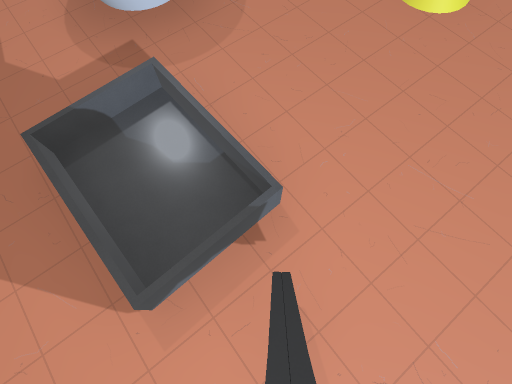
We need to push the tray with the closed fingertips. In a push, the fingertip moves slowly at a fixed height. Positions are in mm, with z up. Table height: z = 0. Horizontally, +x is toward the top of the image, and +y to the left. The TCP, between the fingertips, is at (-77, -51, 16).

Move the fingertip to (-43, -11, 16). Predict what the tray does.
It slides along with almost no turn.

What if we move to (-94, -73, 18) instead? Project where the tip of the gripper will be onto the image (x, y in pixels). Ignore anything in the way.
(334, 316)
